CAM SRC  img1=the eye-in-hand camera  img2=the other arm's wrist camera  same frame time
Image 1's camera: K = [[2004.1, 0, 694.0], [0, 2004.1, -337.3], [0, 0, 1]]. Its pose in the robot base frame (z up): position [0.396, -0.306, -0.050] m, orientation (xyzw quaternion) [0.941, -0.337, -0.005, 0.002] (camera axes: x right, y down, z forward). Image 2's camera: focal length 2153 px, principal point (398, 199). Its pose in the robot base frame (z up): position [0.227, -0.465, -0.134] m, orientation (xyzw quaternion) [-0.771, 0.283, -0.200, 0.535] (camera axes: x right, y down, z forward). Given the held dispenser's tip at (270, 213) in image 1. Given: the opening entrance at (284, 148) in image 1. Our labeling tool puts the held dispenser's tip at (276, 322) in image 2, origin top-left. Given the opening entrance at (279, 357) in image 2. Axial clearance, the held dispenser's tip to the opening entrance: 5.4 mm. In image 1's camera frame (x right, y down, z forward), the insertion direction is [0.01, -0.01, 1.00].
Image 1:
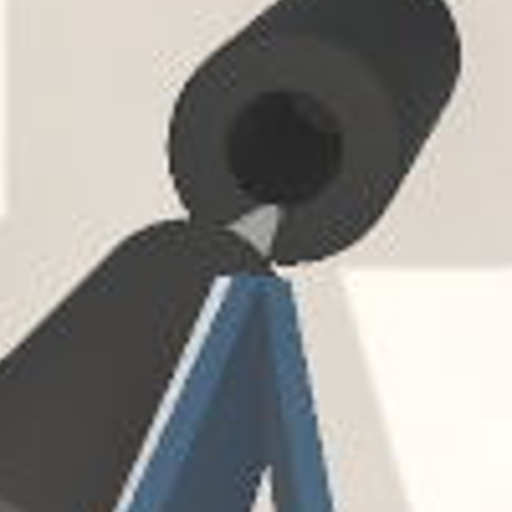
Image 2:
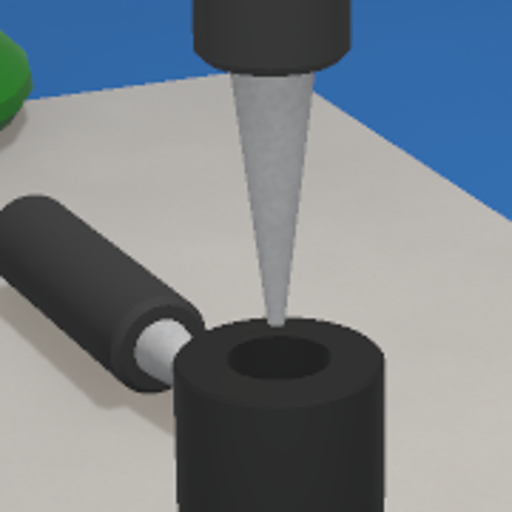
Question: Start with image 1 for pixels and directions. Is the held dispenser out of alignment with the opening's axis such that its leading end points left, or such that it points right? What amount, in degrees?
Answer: 0 degrees
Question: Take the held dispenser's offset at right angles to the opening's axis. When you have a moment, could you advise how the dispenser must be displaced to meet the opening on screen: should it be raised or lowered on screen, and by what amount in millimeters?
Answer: Raised, 4.0 mm
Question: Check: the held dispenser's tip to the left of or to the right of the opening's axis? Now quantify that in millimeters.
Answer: Left, 0.1 mm
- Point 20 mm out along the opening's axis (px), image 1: (228, 214)
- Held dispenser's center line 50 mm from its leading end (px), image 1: (79, 453)
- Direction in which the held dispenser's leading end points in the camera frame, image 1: [0.01, 0.00, 1.00]
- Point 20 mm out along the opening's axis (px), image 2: (276, 160)
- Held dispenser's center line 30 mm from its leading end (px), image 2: (271, 9)
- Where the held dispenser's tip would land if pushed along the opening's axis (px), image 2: (277, 375)
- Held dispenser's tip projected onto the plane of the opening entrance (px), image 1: (284, 195)
